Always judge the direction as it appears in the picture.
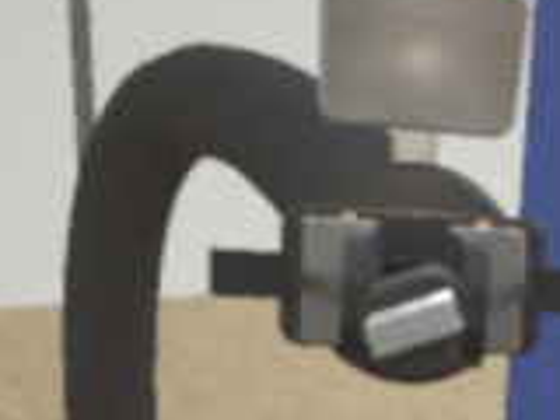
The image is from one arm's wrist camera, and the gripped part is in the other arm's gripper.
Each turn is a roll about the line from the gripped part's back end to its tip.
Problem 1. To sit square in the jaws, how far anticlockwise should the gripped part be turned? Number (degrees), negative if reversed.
-21

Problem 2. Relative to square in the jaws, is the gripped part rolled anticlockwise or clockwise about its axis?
Anticlockwise
